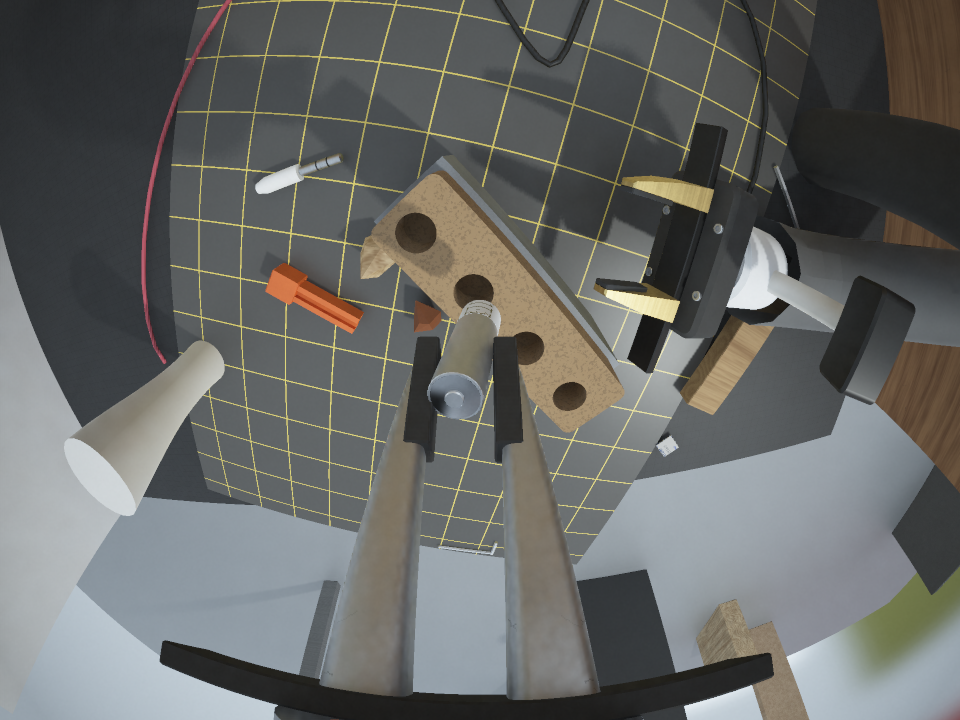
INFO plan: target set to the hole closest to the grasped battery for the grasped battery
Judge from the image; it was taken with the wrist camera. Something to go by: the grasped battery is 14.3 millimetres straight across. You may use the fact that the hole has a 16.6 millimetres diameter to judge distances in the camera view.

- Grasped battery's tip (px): (480, 318)
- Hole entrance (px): (473, 293)
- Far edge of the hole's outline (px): (473, 311)
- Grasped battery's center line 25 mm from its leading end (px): (470, 351)
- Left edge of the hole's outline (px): (453, 292)
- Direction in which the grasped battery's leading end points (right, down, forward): [0.13, -0.48, 0.87]
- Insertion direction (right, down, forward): [0.00, -0.48, 0.87]
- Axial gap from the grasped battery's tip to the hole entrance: 24.9 mm
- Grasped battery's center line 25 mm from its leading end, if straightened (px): (480, 351)
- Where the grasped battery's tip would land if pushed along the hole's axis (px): (481, 294)

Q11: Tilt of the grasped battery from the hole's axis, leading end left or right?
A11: Right

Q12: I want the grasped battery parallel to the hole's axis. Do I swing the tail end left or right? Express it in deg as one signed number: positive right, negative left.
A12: +7

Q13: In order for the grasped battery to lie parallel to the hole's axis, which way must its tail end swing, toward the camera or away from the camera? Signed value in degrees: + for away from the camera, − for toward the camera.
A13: 0
